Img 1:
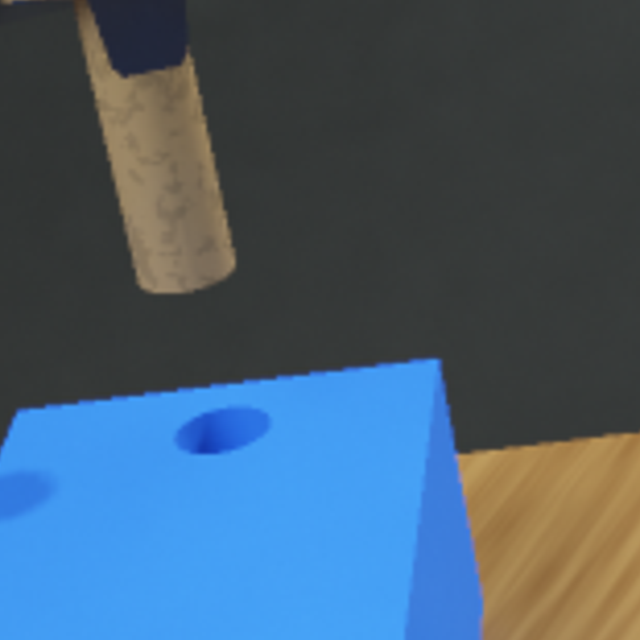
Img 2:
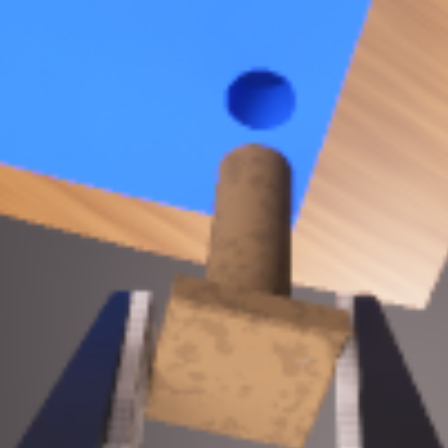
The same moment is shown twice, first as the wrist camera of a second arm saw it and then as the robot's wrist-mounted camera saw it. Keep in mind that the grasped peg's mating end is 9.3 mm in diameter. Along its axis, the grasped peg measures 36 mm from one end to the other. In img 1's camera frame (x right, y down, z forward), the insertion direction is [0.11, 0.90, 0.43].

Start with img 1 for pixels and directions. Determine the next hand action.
It's lined up and straight, so push it straight in.
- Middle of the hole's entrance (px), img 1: [222, 430]
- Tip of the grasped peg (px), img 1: [186, 271]
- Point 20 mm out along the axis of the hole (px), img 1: [181, 247]
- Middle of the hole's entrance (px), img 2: [260, 100]
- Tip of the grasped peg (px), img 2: [255, 174]
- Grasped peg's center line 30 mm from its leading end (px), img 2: [243, 342]
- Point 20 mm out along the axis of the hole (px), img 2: [254, 187]
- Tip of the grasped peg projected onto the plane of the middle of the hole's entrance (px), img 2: [260, 100]
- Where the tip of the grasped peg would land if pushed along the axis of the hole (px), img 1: [222, 430]
